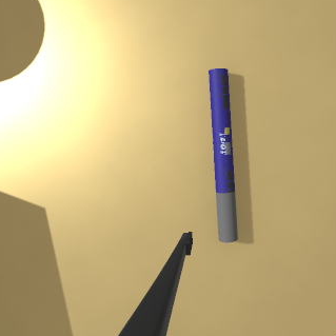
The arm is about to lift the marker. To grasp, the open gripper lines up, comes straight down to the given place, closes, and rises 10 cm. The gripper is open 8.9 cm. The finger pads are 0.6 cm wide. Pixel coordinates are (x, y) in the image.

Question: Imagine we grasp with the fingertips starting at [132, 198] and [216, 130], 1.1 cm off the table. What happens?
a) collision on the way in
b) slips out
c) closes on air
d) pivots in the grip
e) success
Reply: a
